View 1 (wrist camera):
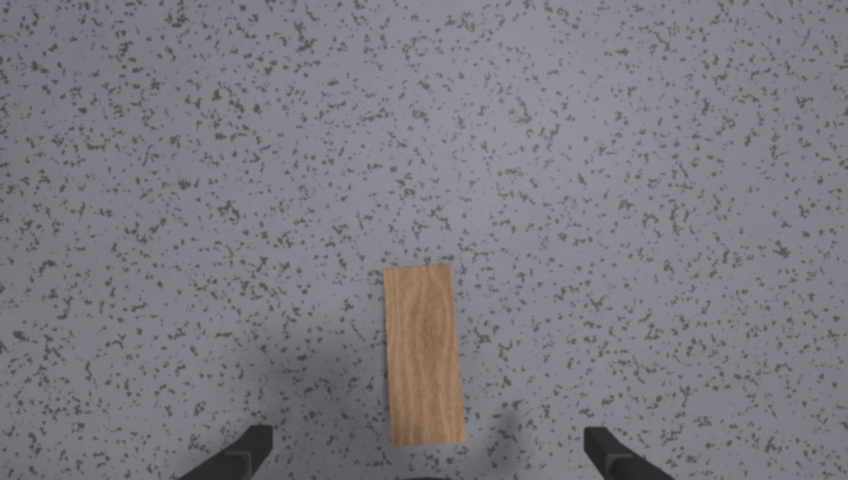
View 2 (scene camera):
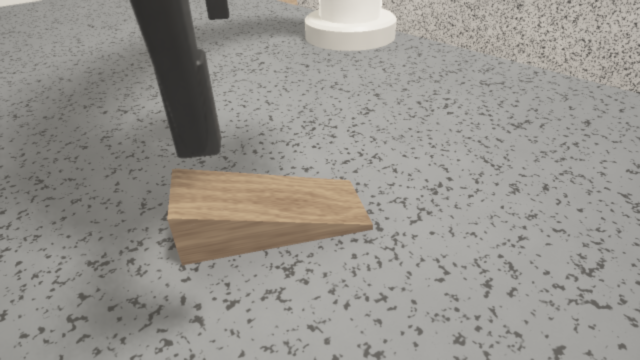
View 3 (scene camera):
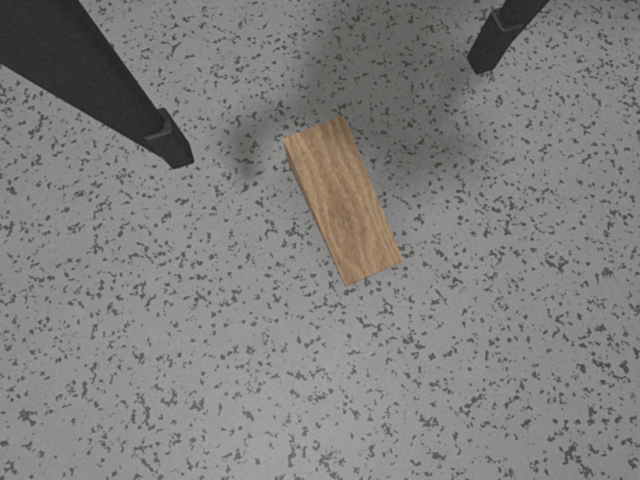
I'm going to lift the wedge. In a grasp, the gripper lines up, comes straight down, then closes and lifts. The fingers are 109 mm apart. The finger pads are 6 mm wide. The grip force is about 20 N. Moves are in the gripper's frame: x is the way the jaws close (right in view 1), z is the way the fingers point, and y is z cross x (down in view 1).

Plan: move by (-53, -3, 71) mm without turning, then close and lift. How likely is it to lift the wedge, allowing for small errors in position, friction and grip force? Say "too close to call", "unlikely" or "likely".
unlikely
